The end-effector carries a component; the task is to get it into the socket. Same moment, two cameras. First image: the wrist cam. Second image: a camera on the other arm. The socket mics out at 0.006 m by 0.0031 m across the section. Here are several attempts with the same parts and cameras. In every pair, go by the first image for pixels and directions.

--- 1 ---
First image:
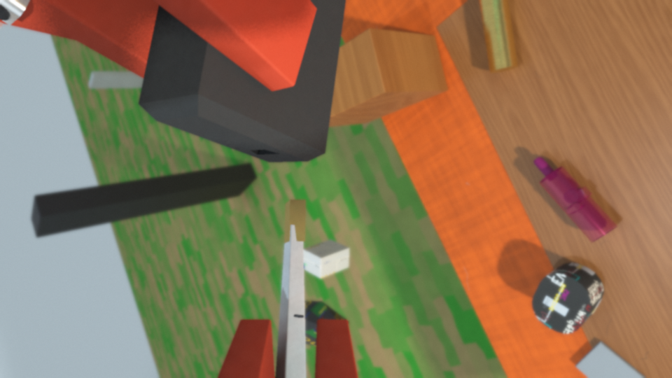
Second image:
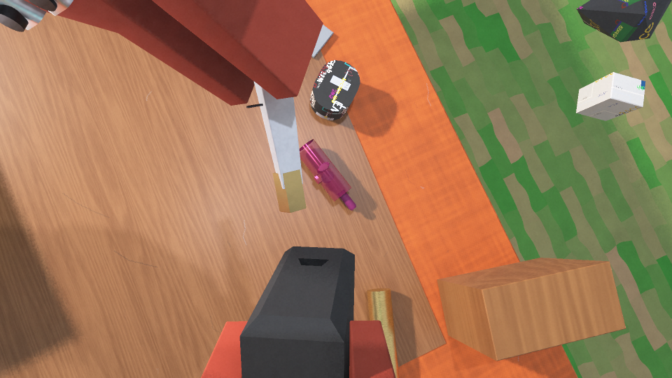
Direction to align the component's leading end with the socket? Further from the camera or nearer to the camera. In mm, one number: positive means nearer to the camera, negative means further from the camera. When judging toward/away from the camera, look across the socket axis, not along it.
1.6
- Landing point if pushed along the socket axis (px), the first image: (300, 160)

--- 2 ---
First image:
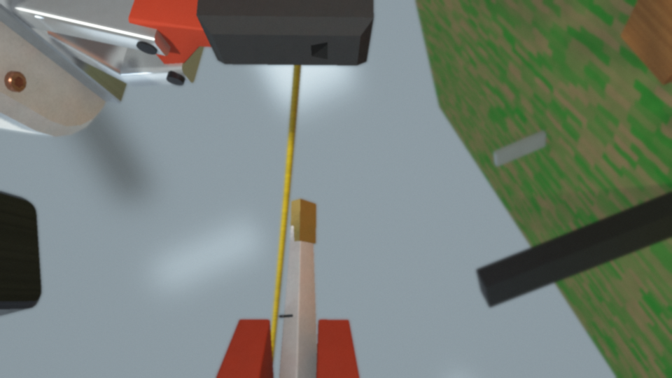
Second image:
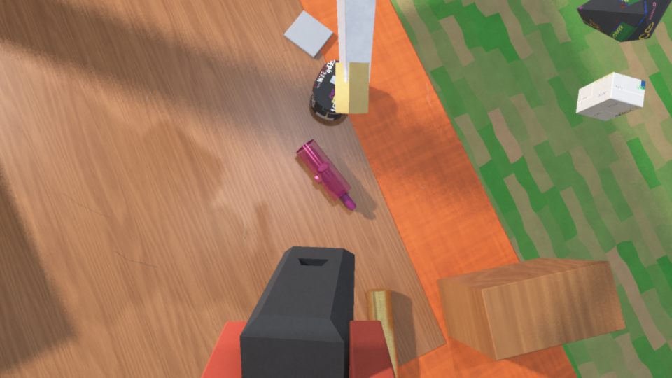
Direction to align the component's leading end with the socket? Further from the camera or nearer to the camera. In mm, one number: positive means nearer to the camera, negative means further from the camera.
7.6
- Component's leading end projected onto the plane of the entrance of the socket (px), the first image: (305, 70)

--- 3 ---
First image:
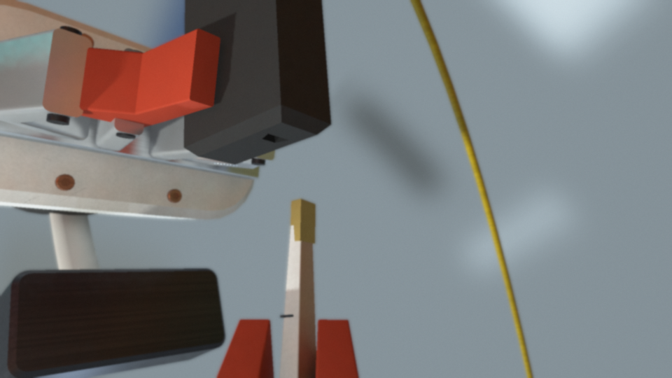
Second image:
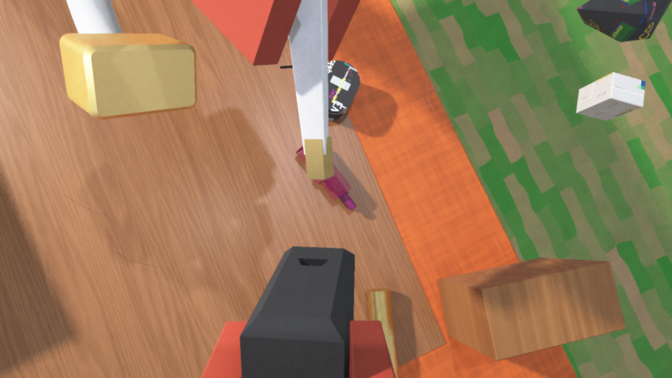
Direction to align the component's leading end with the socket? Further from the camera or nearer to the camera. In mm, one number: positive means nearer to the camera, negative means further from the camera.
-4.6
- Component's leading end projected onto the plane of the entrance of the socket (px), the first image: (298, 130)

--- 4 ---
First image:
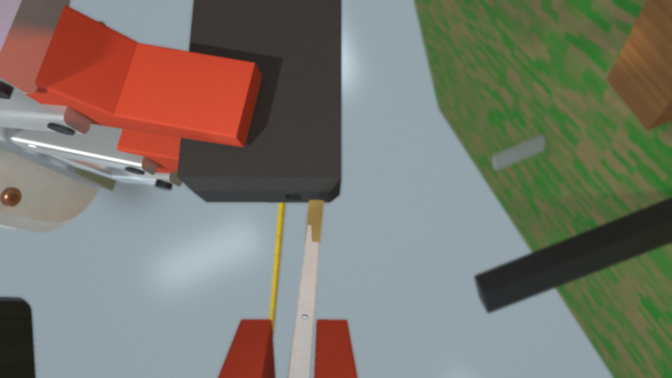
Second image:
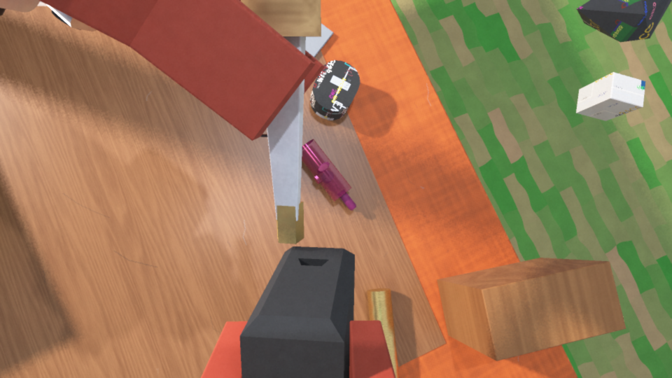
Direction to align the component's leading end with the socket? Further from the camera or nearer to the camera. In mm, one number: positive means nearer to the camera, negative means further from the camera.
-5.7
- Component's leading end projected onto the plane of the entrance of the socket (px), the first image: (316, 191)

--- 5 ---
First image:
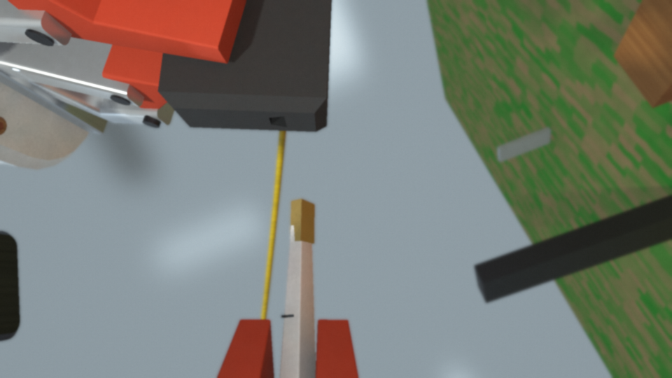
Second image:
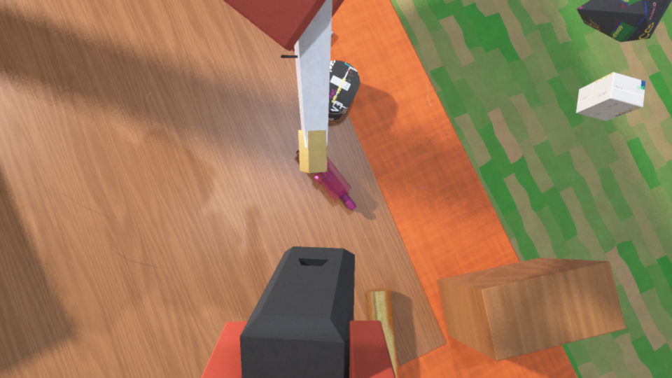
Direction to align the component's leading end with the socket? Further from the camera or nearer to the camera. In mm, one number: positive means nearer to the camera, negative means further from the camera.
-0.7
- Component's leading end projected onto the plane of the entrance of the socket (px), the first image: (306, 122)
